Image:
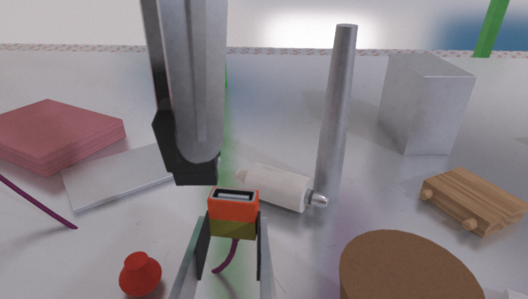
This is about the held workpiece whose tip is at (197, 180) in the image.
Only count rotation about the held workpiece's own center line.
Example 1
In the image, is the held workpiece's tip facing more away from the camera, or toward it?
away
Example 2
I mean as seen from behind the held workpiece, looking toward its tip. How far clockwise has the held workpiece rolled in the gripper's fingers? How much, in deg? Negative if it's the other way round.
33
